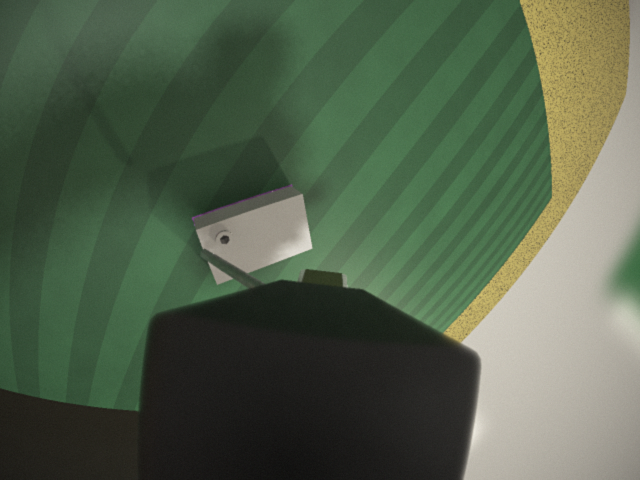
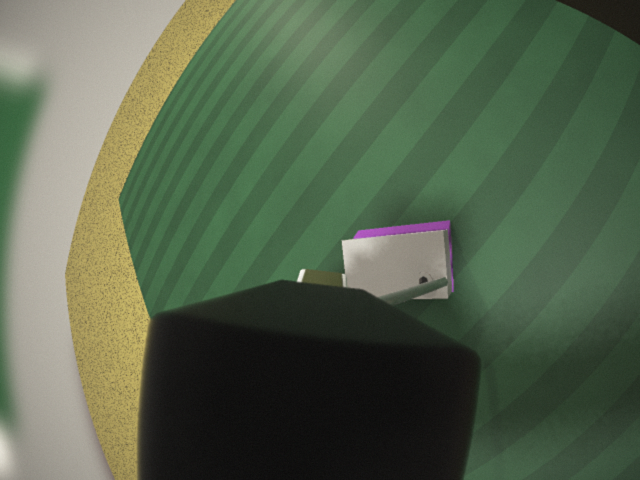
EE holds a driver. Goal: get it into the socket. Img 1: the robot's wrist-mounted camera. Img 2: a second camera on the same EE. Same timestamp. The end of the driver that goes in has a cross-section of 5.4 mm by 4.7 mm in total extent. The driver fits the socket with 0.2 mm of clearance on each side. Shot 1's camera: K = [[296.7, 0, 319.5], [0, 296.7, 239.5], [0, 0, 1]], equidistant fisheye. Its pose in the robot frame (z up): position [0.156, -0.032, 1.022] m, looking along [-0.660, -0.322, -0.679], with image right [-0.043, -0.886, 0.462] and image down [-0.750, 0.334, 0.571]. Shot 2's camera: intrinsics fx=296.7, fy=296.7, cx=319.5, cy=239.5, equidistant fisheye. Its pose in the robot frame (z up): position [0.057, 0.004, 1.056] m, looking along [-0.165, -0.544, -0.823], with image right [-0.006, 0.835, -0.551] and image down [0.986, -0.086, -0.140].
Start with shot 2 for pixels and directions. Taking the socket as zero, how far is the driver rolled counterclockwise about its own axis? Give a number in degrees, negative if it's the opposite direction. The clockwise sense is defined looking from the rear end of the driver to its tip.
-20

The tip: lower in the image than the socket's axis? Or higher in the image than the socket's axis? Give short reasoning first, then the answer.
Tip at (444, 281), socket at (423, 281)
Gap along the axis ≈ 5.9 mm
Pushed straight in, it lands at (446, 279)
Its miss has a component of 3.7 px toward the top of the picture
Scale that way ≈ 1.76 px/mm
Offset = 3.7 / 1.76 = 2.1 mm
Answer: Higher

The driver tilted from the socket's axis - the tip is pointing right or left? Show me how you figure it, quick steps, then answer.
Tip at (444, 281)
30 mm back along its center line: (410, 293)
If it were straight, that would be at (433, 295)
The difference has a component of 24.5 px left
At about 2.14 px/mm, that's 24.5 / 2.14 = 11.4 mm
Its rear end leans asin(11.4 / 30) = 22° that way, so its tip points right
Answer: Right

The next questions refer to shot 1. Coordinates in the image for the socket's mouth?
(224, 239)

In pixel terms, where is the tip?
(204, 253)

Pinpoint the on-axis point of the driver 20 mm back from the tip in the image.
(223, 265)

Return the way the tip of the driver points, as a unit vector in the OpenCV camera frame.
[-0.75, -0.26, 0.61]

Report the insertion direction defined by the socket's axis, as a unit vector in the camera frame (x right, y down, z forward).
[-0.44, -0.40, 0.80]

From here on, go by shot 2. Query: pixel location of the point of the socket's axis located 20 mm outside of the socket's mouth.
(414, 288)

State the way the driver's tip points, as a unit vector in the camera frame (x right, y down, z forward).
[0.82, -0.08, 0.57]

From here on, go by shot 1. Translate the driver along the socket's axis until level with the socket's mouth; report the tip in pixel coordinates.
(203, 248)

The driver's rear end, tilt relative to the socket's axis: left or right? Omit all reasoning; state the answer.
Right
